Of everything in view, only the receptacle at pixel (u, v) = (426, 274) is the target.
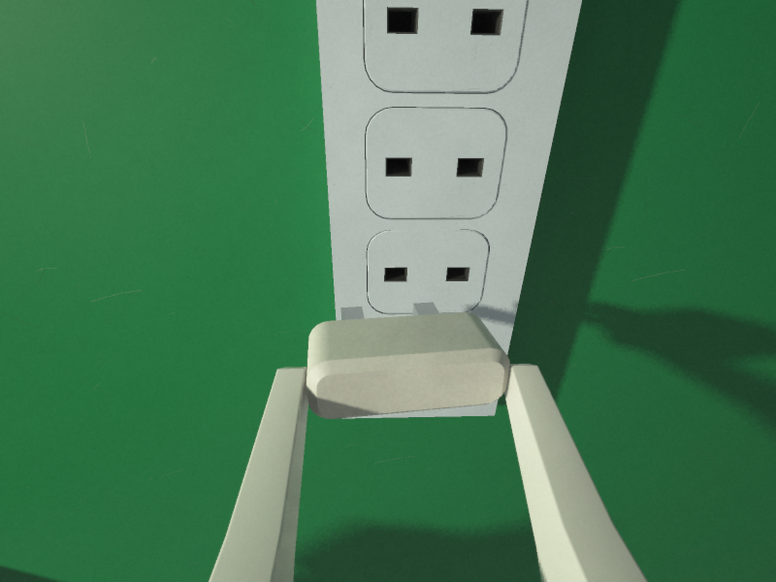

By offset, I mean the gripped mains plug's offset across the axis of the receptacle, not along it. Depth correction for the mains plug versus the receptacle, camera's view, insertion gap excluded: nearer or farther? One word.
farther
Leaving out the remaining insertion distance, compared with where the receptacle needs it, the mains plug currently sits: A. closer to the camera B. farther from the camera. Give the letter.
A
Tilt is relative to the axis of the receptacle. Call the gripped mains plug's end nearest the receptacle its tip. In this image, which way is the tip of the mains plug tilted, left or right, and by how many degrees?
Left, 7 degrees
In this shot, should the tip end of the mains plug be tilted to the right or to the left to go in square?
It should be tilted to the right.
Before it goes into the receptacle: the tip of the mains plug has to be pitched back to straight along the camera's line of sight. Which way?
Toward the lens
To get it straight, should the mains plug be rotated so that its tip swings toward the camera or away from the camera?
Toward the camera
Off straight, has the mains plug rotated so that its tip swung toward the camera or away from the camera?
Away from the camera
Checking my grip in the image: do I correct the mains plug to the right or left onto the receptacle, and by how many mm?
Right, 14.5 mm
